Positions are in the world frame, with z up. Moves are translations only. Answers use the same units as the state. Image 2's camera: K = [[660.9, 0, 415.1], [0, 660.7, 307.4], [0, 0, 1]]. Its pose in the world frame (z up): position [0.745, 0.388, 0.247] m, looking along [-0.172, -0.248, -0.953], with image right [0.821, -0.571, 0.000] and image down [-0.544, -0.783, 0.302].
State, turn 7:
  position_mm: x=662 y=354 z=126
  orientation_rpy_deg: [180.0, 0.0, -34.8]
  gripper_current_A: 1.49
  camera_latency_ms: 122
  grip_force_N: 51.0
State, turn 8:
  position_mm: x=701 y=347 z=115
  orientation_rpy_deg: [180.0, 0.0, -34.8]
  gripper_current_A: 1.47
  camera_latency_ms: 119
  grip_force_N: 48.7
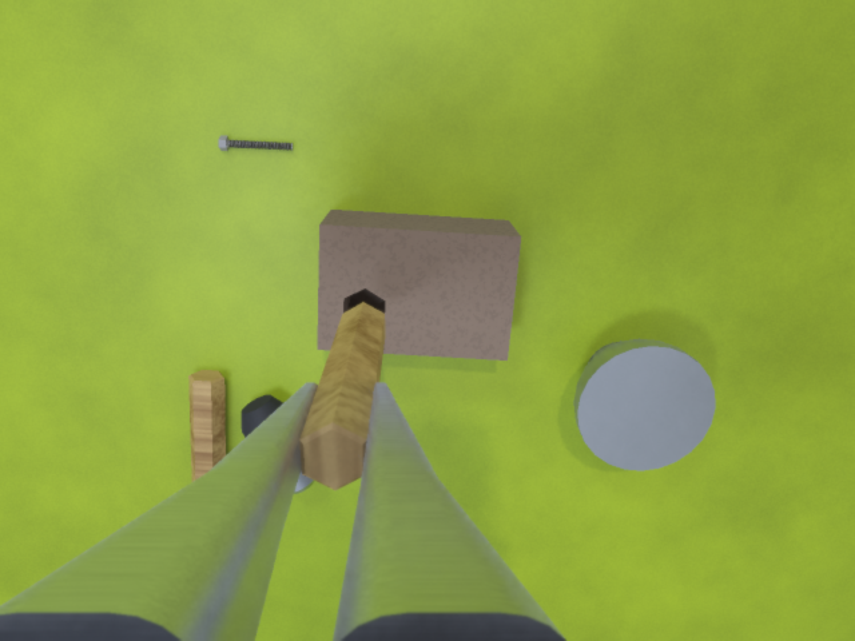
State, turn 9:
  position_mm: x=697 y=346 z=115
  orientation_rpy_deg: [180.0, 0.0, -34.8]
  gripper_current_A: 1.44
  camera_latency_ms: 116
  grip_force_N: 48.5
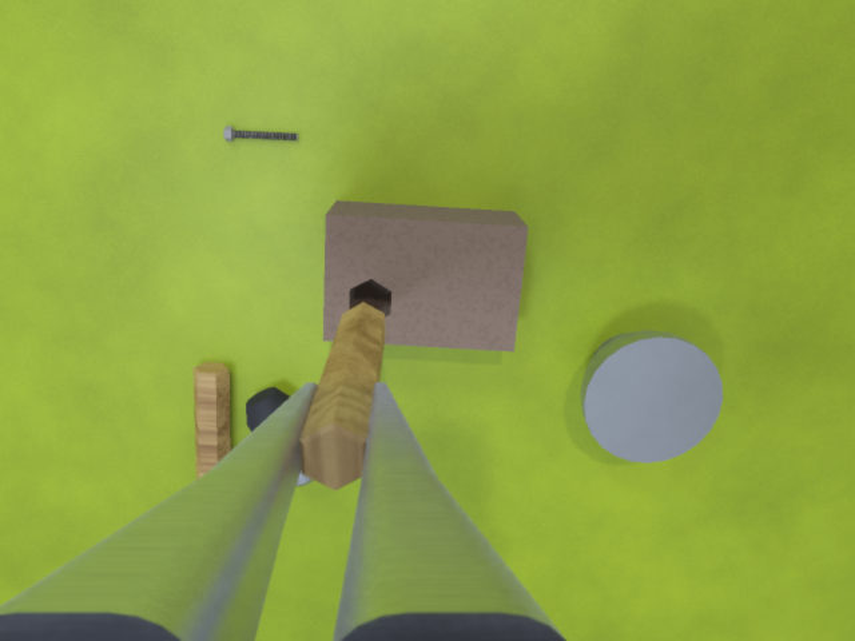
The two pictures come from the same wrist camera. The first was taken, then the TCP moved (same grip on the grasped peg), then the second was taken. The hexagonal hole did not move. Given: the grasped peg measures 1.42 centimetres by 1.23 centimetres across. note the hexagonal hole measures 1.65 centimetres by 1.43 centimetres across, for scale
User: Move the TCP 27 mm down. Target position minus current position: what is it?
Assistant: x=0 y=0 z=-27

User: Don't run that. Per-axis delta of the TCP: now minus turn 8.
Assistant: x=-4 y=-1 z=0
